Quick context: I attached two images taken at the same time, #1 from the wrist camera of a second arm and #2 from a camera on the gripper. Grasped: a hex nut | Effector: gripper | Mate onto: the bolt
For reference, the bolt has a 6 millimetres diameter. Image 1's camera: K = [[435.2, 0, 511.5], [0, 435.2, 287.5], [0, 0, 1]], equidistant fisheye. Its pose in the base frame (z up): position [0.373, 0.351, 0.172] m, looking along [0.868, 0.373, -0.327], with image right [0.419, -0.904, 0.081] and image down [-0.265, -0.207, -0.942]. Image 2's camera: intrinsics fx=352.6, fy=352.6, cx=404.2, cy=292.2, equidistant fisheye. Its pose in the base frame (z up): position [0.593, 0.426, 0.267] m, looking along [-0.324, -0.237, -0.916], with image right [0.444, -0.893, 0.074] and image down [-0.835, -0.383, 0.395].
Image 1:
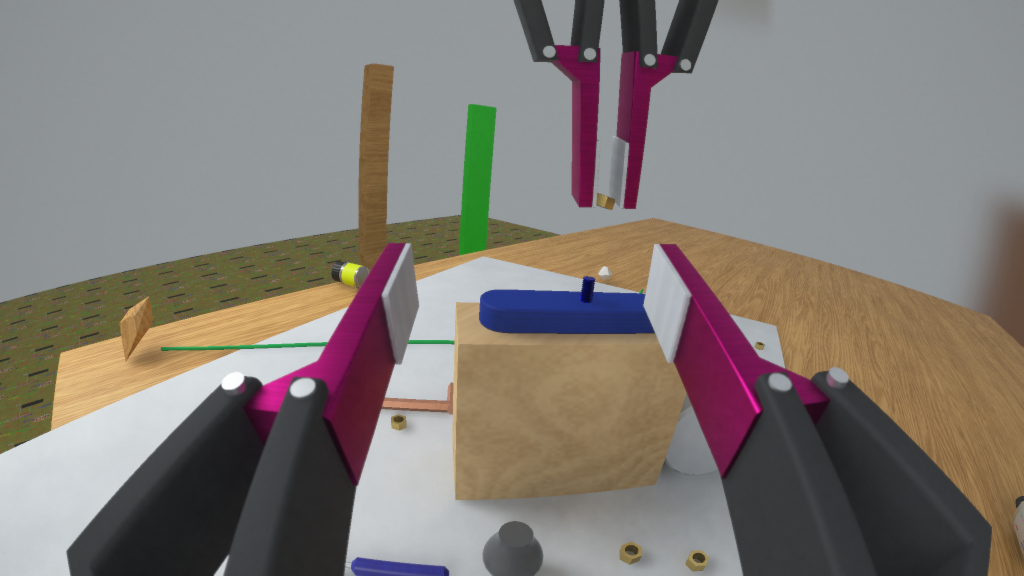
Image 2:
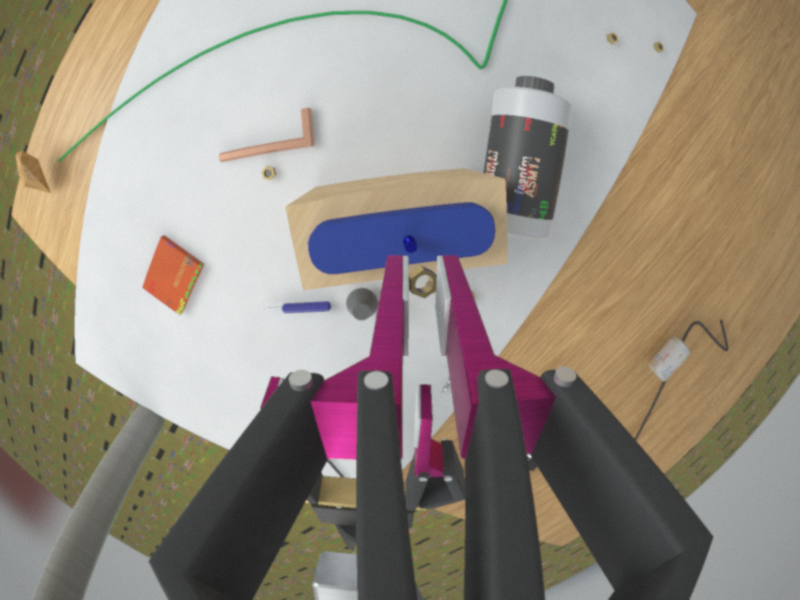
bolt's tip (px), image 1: [589, 278]
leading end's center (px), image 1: [600, 206]
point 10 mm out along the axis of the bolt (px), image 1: [592, 257]
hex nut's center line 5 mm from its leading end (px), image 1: [604, 195]
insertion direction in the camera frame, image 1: [-0.08, 0.94, 0.33]
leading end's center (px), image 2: [419, 279]
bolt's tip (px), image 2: [411, 247]
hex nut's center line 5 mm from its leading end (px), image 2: [424, 284]
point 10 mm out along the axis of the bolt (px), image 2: [413, 253]
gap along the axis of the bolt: 33.7 mm
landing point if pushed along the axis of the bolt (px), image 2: [411, 252]
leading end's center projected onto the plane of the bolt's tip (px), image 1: [590, 279]
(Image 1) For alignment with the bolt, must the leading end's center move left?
yes
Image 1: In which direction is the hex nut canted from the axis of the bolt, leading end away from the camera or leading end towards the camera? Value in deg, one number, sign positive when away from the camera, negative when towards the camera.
-4
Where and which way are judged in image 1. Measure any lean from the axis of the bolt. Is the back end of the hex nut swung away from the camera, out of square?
Yes
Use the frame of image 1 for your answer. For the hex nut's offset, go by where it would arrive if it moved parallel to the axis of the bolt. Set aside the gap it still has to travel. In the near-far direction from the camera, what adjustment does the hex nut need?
Move it farther from the camera.
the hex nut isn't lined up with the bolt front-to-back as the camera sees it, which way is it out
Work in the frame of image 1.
forward, toward the camera
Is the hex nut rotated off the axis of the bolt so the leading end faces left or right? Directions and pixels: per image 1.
left
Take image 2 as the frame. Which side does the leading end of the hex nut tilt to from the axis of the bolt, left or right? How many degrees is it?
left, 12°
